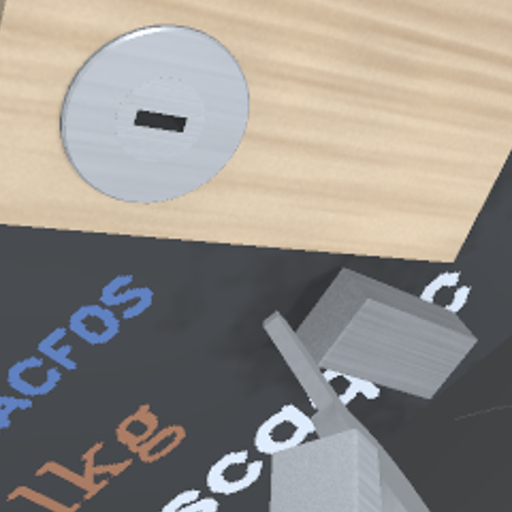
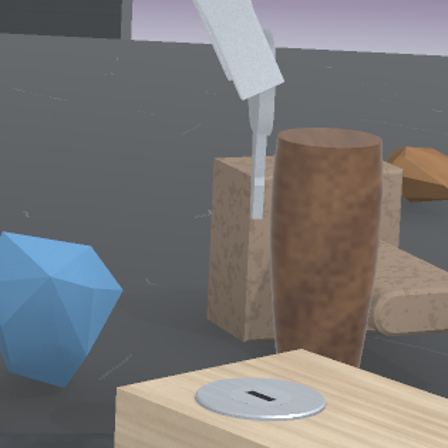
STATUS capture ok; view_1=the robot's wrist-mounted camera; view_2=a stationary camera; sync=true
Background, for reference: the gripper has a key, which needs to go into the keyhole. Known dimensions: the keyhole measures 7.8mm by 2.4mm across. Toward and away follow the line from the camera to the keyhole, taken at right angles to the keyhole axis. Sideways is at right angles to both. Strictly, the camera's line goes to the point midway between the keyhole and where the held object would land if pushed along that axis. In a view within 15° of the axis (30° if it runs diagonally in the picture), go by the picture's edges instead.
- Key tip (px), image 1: [274, 320]
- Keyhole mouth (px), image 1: [160, 121]
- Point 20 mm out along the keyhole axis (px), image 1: [214, 196]
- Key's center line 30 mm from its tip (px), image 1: [391, 496]
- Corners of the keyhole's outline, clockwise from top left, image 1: [137, 109], [187, 117], [182, 132], [133, 124]
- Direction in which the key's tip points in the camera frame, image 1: [-0.49, -0.67, 0.55]
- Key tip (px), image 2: [256, 217]
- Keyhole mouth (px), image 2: [260, 396]
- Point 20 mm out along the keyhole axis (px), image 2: [265, 305]
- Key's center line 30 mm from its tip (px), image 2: [261, 78]
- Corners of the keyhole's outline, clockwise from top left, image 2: [244, 392], [252, 390], [277, 399], [269, 401]
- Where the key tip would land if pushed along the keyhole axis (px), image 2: [248, 401]
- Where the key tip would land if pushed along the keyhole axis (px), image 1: [160, 154]
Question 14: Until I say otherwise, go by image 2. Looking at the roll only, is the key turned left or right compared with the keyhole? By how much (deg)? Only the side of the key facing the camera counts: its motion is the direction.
Left, 37°
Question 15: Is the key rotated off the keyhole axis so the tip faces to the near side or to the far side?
Far side
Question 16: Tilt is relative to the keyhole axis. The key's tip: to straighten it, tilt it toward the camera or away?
Toward, by 3°.
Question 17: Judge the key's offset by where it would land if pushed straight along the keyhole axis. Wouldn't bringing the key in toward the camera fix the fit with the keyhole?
No
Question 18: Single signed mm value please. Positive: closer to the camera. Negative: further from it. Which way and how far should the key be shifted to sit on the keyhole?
-5
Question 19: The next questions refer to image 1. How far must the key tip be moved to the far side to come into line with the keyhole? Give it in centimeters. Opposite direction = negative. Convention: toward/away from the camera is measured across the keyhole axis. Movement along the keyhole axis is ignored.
-0.5
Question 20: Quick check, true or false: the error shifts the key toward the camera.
False
